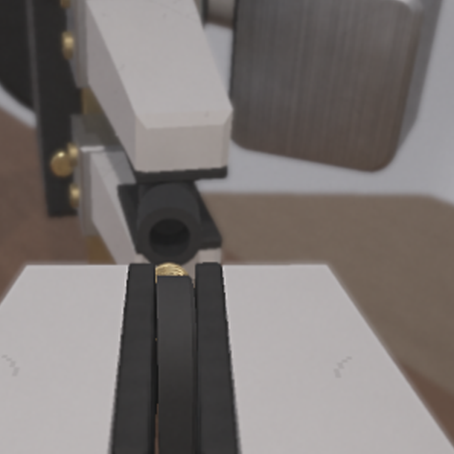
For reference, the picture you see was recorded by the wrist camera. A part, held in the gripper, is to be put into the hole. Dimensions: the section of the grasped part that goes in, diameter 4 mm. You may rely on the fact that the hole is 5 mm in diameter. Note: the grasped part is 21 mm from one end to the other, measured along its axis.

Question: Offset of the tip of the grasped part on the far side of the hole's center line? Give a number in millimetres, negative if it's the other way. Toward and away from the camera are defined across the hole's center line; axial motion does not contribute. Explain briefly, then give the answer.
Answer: Tip at (168, 283), hole at (169, 238)
Gap along the axis ≈ 25.5 mm
Pushed straight in, it lands at (165, 187)
Its miss has a component of 51.0 px toward the camera
Scale that way ≈ 8.17 px/mm
Offset = 51.0 / 8.17 = 6.2 mm
So: -6.2
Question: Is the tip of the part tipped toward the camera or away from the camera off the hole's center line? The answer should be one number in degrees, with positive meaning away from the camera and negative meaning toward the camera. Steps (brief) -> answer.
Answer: If it were straight, the part would be seen about 26° from end-on
It's seen about 27° from end-on
Its tail end leans 27 - 26 = 1° away from the camera, so its tip points toward the camera
So: -1
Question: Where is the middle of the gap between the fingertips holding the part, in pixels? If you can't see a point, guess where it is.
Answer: (174, 329)
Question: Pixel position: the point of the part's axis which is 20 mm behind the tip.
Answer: (177, 421)
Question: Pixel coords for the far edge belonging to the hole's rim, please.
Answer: (170, 257)
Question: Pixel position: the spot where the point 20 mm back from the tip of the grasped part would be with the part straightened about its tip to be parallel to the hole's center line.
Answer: (173, 417)
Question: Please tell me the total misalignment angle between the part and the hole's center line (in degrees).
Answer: 1°
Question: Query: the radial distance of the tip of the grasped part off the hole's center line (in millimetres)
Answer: 6.3 mm
